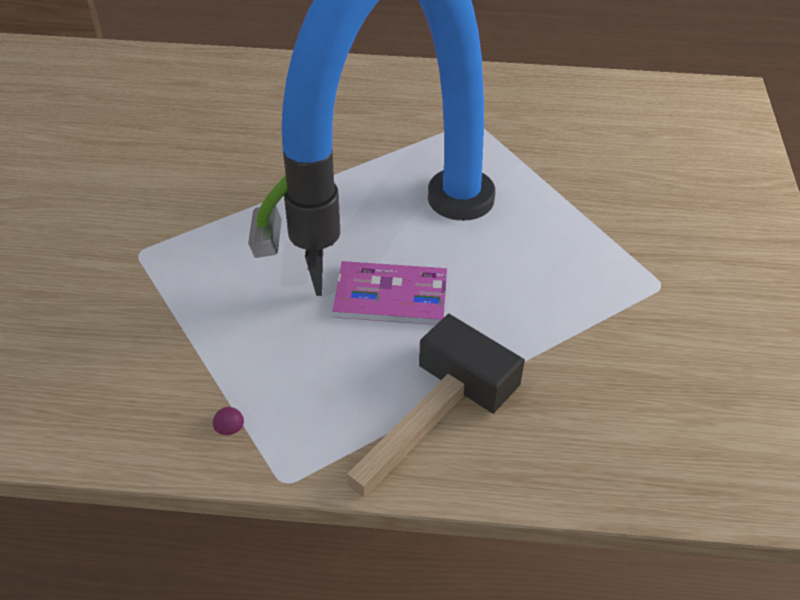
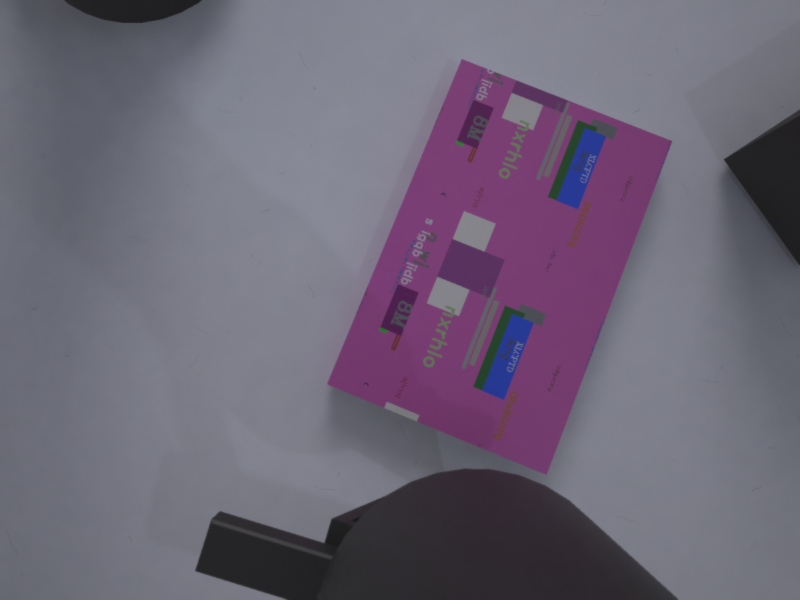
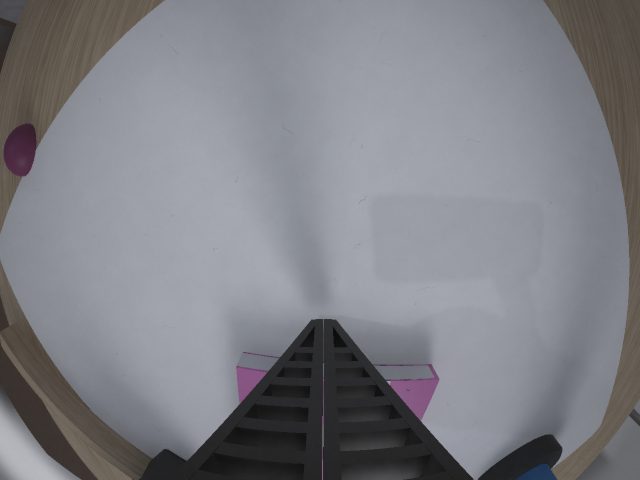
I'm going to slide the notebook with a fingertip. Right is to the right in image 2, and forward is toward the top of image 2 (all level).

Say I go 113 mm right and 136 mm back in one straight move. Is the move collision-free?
Yes
